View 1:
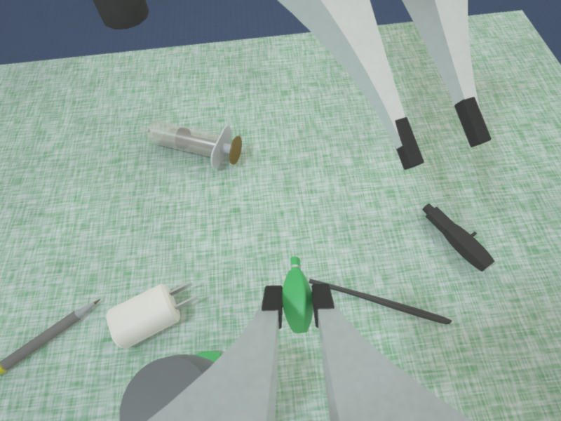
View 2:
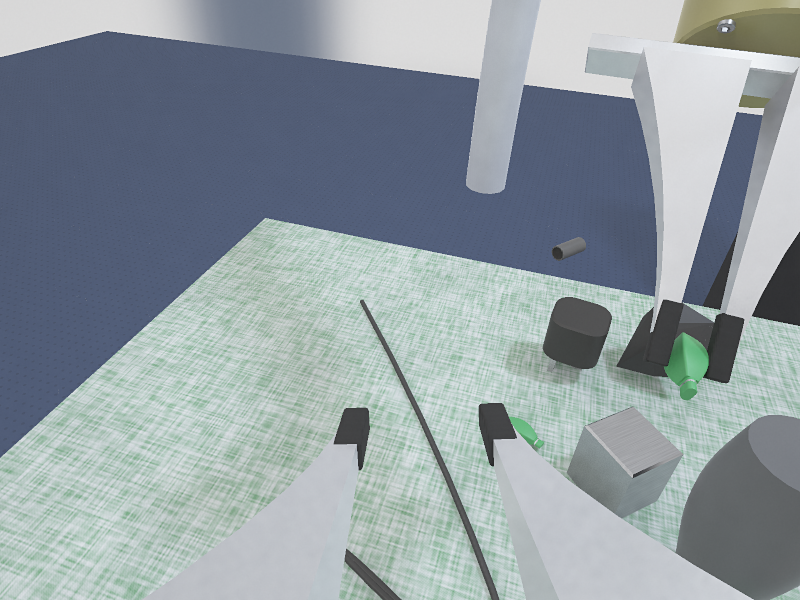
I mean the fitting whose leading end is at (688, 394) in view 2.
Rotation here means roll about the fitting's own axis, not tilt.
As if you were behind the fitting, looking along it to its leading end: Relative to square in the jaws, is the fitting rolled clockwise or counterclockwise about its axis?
Counterclockwise
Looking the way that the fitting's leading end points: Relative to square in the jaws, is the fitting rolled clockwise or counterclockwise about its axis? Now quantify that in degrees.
18.4° counterclockwise
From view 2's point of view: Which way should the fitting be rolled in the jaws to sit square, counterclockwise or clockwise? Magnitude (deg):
18.4° counterclockwise
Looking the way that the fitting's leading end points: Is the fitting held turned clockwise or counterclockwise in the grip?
Counterclockwise
